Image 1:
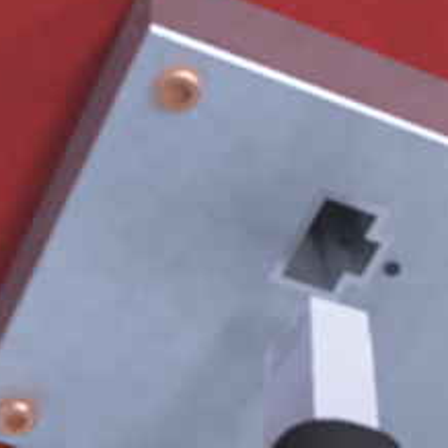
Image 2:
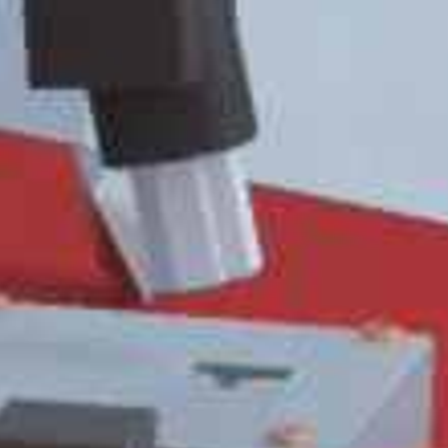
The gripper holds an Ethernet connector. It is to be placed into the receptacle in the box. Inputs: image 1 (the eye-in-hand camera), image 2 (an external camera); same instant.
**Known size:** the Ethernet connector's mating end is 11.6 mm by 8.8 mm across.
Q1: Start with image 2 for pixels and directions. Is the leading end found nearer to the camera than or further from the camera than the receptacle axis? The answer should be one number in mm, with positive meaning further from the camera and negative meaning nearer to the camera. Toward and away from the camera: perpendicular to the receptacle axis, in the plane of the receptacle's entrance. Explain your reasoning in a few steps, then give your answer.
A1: Image 2: leading end at (208, 279), receptacle at (240, 371)
Image 1: leading end at (314, 332), receptacle at (329, 246)
Let g be the gap along the axis, d the offset away from image 2's camera, and s the offset to the right in image 2
s ≈ -4.1 mm
In image 2 it looks 10.4 mm out along the axis: 0.98 g + 0.2 d = 10.4
In image 1 it looks -3.6 mm across the axis (right is positive): -0.89 d + 0.45 s = -3.6
Solving: g = 10.2 mm, d = 2.0 mm
So: 2.0
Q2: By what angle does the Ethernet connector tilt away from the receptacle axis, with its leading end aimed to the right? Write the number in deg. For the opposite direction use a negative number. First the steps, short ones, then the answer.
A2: Leading end at (208, 279)
20 mm back along its center line: (172, 110)
If it were straight, that would be at (216, 108)
The difference has a component of 43.2 px to the left
At about 8.74 px/mm, that's 43.2 / 8.74 = 4.9 mm
Its tail end leans asin(4.9 / 20) = 14° that way, so its leading end points to the right
So: 14
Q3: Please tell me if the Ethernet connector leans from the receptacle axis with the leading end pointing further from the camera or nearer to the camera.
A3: nearer
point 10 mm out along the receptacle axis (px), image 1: (342, 304)
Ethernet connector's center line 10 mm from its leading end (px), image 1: (317, 419)
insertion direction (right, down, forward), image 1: [-0.09, -0.37, 0.92]
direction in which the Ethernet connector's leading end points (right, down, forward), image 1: [0.01, -0.58, 0.82]
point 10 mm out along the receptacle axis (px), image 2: (244, 285)
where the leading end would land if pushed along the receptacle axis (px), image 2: (205, 366)
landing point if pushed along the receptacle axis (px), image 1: (303, 272)
